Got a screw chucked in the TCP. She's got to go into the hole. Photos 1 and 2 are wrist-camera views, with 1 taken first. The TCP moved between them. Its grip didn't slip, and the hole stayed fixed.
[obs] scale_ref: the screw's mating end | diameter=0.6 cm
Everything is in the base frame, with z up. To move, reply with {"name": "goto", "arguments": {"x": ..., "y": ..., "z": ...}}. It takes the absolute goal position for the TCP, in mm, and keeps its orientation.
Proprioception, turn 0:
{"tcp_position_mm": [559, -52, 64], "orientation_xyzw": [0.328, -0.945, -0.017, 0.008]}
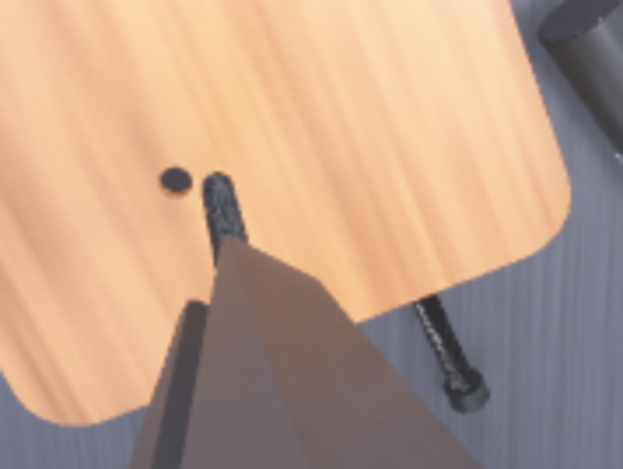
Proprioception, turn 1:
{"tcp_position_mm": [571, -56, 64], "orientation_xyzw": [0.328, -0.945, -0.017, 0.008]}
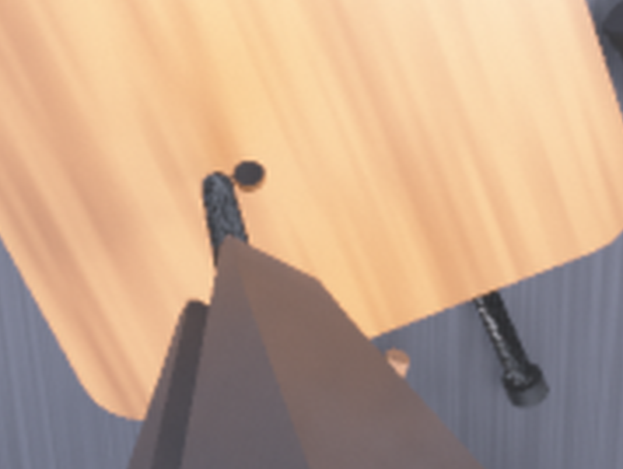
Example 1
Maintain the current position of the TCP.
{"name": "goto", "arguments": {"x": 571, "y": -56, "z": 64}}
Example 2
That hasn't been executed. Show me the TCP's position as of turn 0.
[559, -52, 64]
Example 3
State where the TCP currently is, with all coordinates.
[571, -56, 64]
